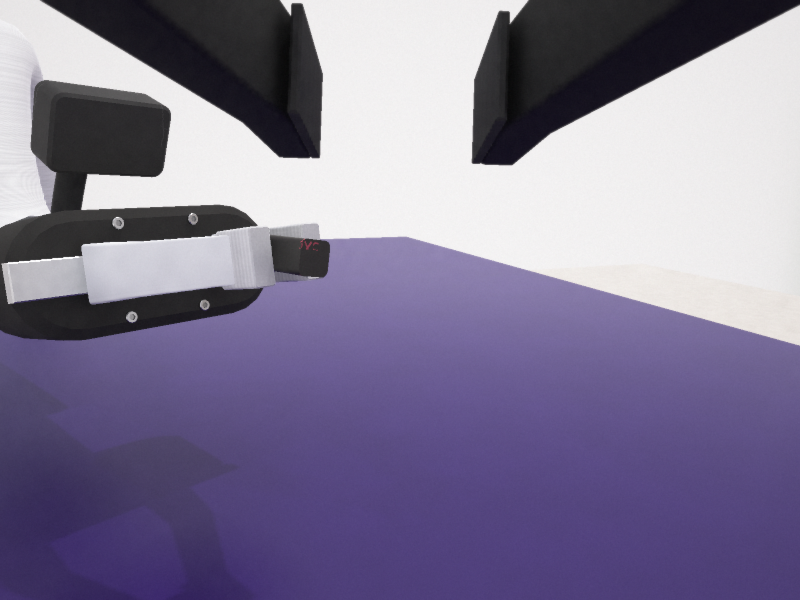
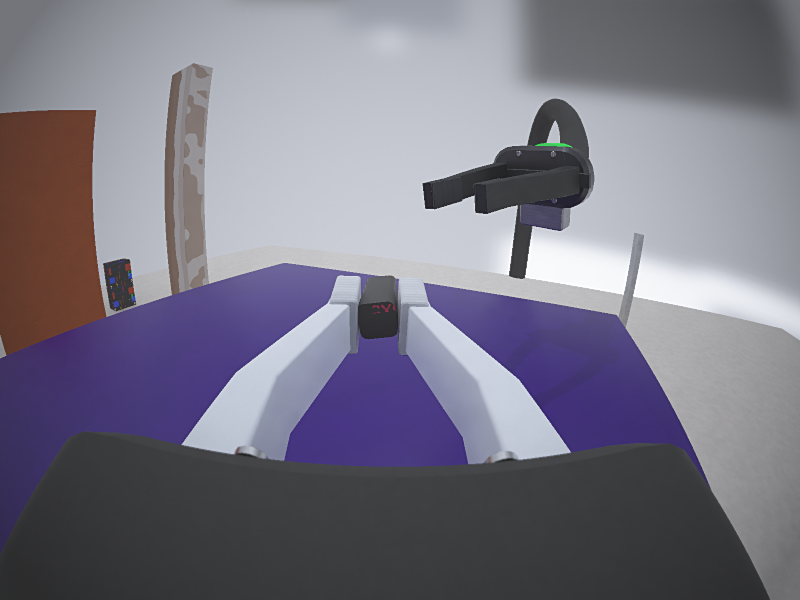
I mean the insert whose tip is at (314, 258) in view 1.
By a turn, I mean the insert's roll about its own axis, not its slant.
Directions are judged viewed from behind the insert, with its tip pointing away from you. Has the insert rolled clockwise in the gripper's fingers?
no
